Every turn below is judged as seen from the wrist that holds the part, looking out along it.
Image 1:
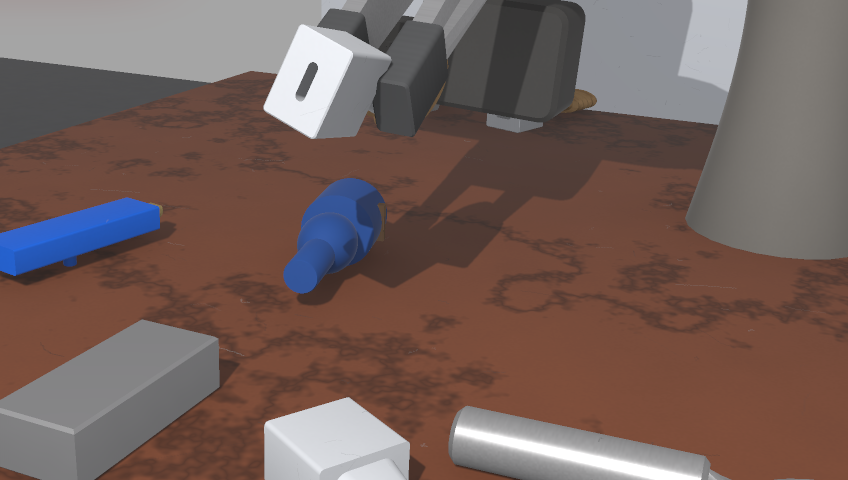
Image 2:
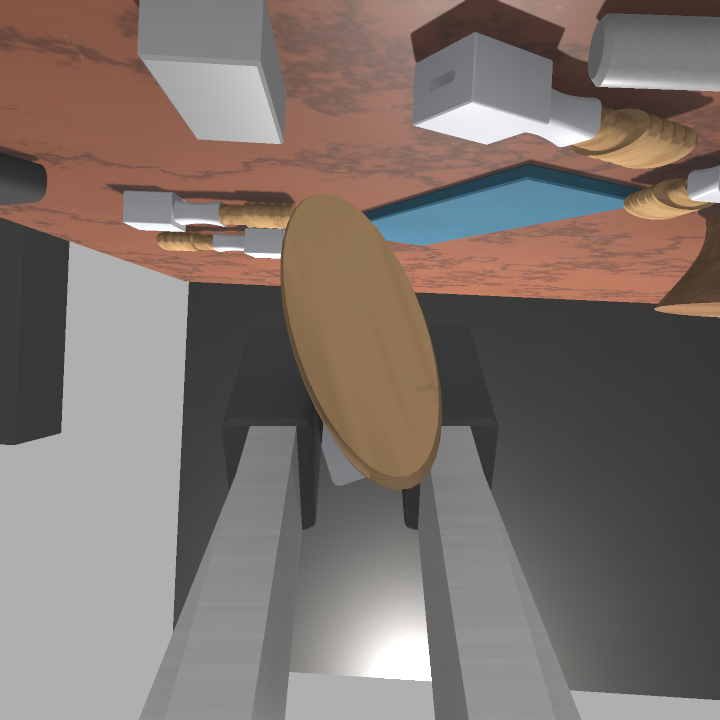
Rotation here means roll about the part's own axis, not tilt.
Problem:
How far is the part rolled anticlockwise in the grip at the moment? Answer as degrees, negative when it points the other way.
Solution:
18
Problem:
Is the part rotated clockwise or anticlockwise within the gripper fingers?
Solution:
anticlockwise
